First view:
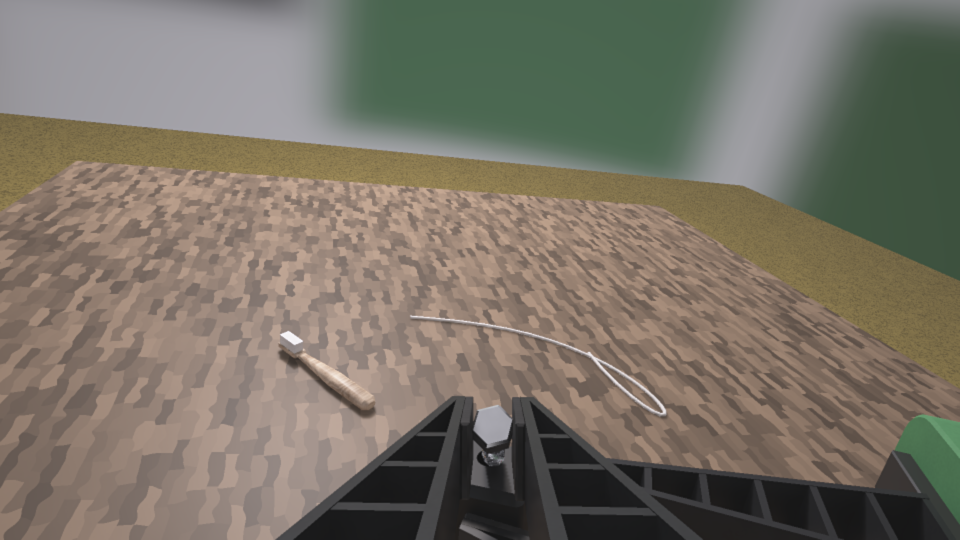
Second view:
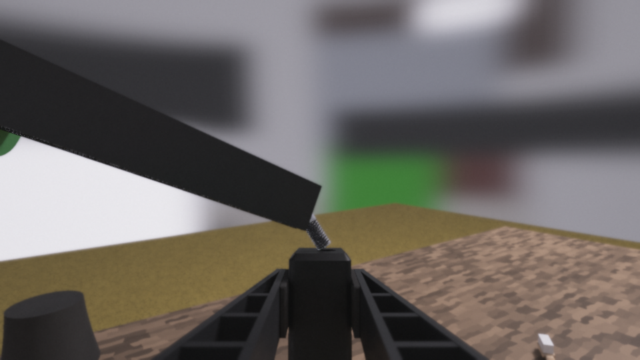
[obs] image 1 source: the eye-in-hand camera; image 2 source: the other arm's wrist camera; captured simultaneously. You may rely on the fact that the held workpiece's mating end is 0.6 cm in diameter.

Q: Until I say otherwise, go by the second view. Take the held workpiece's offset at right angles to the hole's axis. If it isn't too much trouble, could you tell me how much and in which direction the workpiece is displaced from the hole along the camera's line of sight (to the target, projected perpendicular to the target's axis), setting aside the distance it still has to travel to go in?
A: 1 mm toward the camera
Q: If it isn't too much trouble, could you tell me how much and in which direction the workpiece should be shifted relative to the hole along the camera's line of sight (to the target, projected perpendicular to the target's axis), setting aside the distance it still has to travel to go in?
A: 1 mm away from the camera
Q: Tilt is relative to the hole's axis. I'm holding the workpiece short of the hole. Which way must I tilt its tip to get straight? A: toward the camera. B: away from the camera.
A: A
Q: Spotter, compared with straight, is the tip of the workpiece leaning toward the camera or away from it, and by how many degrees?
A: Away from the camera, 9°
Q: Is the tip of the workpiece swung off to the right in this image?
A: Yes.
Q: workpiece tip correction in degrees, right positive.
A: -31
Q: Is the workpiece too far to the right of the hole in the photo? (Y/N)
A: N
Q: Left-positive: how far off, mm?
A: 1 mm
